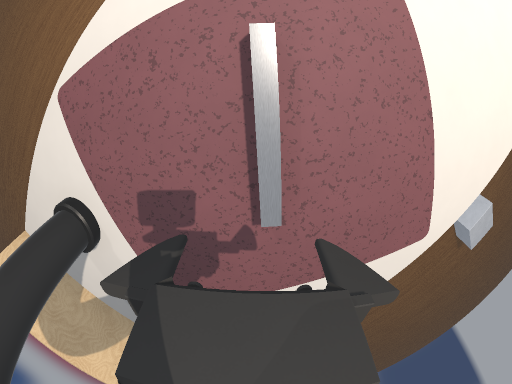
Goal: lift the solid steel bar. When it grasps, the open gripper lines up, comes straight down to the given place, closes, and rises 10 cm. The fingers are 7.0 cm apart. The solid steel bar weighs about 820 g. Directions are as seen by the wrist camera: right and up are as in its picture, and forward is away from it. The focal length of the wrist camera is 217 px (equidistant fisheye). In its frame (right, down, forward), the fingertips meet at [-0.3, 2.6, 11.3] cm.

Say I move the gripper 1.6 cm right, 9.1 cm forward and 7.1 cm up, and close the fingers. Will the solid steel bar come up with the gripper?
Yes

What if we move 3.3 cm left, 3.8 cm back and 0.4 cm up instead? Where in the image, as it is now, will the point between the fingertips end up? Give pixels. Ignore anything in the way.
[161, 251]

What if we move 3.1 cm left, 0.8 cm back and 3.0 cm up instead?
[189, 185]

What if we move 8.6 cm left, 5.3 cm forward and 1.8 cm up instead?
[149, 202]

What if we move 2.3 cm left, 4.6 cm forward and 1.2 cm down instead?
[222, 243]
